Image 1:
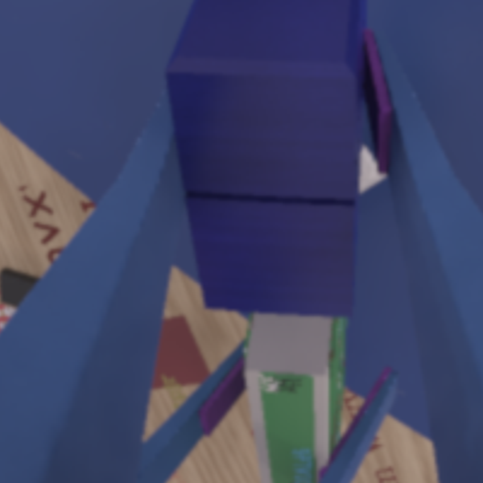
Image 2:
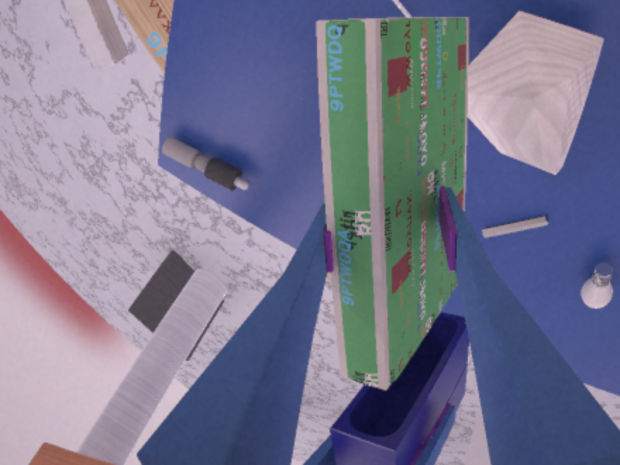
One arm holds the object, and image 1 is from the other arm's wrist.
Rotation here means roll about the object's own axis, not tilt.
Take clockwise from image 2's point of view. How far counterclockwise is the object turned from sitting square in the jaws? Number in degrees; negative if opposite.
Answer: -25

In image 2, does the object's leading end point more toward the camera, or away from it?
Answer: Away
